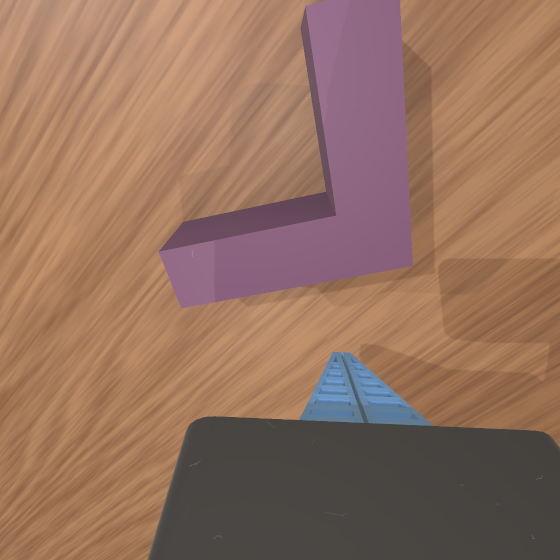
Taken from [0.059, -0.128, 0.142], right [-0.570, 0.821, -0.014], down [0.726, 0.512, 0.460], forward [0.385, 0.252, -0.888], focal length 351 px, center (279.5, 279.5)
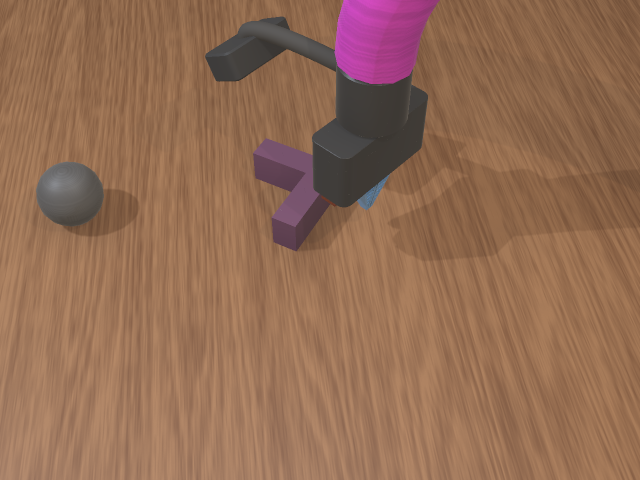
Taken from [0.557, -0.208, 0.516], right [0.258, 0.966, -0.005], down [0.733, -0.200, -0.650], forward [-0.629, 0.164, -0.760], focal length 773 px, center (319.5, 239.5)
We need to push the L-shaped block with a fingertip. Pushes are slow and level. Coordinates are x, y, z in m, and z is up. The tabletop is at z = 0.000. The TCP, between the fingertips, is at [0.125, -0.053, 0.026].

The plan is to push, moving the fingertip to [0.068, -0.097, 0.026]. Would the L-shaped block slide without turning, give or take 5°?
No.

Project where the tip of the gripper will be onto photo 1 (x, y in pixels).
[346, 184]

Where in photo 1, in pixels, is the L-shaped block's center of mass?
[310, 195]
